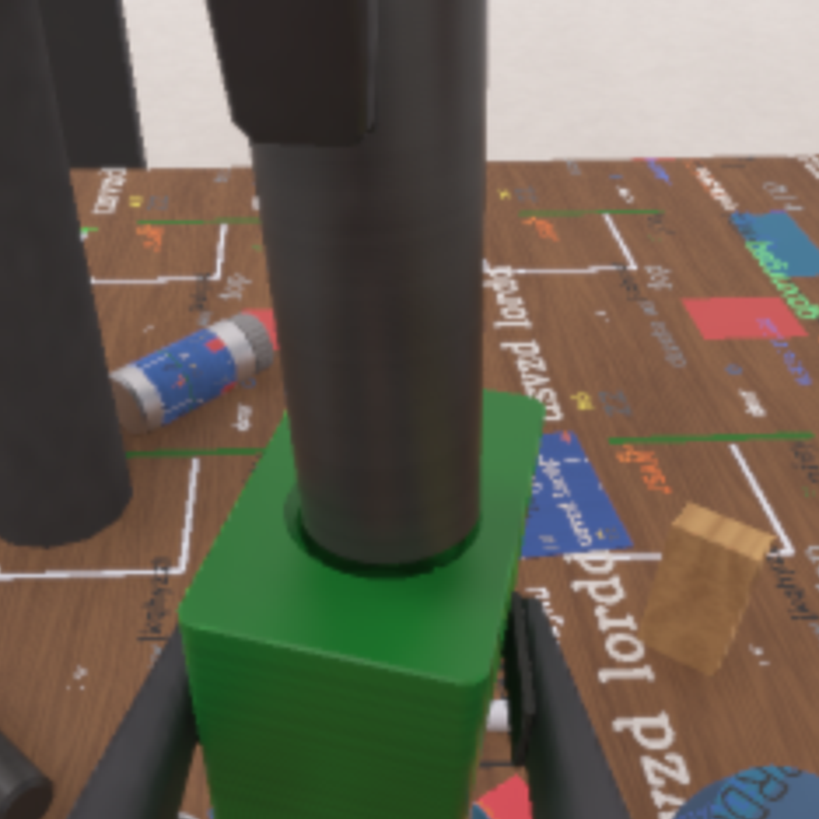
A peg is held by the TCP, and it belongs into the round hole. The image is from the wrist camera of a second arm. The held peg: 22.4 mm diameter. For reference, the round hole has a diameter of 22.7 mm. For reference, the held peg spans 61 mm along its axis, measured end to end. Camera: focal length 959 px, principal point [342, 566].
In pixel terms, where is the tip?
[391, 517]

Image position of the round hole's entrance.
[382, 510]

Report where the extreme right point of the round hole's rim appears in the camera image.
[470, 513]

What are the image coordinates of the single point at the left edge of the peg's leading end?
[319, 519]

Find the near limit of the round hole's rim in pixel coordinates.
[379, 570]

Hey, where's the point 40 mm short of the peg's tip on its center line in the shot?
[371, 198]

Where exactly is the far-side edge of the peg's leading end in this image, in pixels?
[393, 474]

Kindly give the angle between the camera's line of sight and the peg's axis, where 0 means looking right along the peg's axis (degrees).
52 degrees

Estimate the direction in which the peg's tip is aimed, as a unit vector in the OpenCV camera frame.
[0.08, 0.75, 0.65]

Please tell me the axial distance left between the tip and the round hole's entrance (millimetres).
2 mm

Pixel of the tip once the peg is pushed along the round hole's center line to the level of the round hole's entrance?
[390, 530]

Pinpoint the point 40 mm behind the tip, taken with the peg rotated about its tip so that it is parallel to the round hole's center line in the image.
[406, 204]

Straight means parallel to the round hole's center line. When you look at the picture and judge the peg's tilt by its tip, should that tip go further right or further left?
The tip should go further left.

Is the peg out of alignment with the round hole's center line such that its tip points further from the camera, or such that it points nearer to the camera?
nearer

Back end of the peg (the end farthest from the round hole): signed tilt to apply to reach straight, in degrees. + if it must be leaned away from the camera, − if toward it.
-3°

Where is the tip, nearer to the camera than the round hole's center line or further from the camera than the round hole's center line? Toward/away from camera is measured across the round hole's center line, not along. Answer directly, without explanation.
nearer

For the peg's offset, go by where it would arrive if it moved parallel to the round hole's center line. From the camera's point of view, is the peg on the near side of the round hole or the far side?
The near side.

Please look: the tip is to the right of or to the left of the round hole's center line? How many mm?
right, 1 mm

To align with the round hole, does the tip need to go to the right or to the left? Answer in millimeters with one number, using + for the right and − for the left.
-1

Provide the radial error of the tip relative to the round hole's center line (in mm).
4 mm
